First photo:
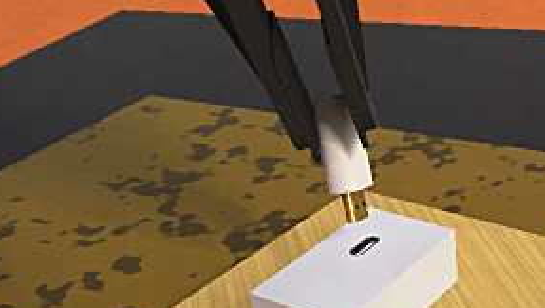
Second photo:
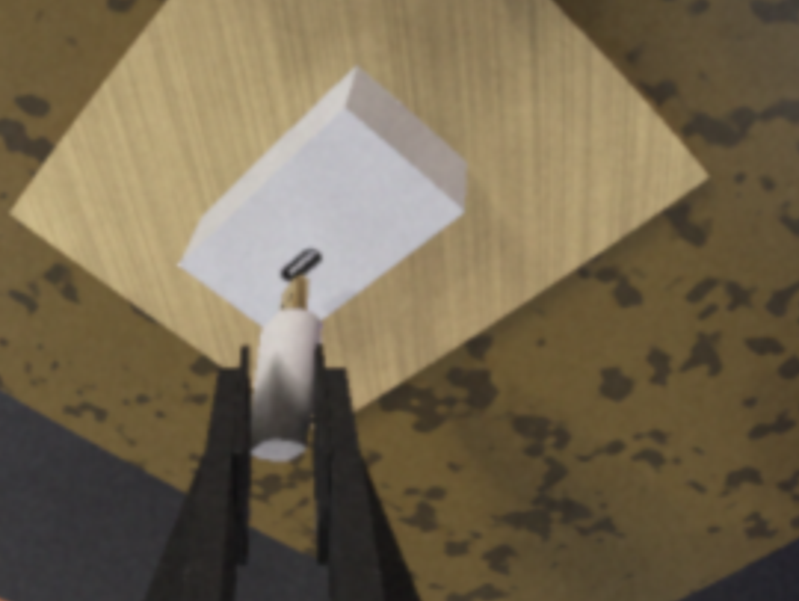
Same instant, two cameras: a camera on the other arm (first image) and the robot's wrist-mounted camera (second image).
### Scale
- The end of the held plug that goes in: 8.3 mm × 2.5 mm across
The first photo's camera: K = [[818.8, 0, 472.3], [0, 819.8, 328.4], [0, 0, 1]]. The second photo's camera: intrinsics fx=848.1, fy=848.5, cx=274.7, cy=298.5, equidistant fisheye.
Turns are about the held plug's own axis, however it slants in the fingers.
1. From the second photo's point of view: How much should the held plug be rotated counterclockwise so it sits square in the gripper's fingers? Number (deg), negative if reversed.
21
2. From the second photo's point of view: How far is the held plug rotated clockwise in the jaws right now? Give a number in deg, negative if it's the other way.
21
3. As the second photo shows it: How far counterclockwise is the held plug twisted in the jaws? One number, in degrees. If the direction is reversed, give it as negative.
-21
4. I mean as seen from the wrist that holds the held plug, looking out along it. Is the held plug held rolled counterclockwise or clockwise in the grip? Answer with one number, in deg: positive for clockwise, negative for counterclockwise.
21
